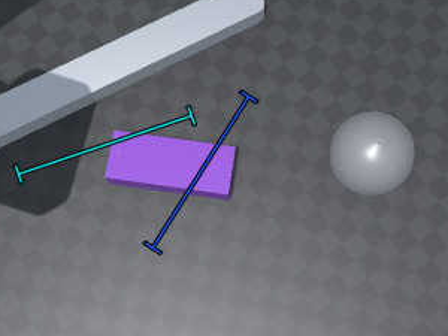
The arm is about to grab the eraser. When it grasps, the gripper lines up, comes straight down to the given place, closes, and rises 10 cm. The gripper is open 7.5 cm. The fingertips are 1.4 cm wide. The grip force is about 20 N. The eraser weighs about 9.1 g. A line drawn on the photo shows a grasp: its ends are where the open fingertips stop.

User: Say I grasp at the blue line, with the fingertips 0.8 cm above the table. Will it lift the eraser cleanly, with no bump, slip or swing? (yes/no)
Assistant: yes
